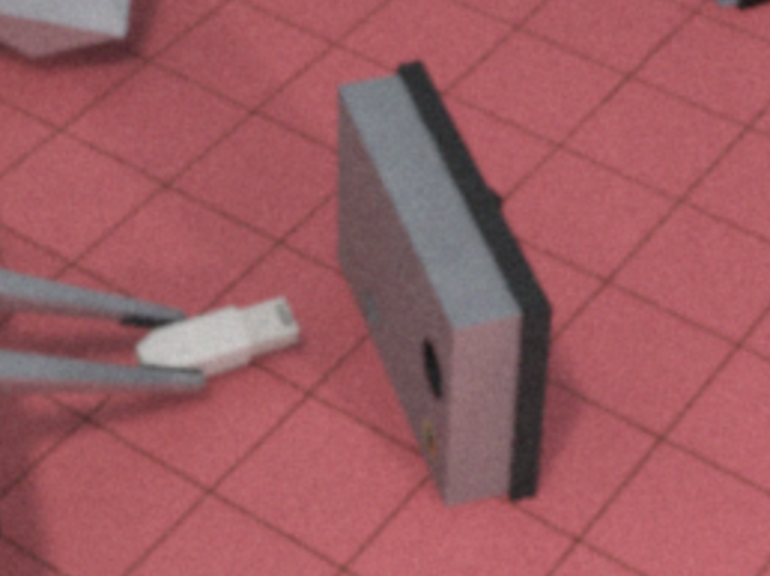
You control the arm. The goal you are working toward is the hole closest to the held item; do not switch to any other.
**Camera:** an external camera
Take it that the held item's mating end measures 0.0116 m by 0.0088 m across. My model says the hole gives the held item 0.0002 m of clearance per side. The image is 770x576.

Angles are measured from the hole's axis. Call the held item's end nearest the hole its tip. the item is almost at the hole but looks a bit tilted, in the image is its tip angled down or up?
its tip is angled up.

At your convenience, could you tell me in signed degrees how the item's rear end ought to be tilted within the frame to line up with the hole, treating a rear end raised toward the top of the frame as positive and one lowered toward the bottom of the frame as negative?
+5°
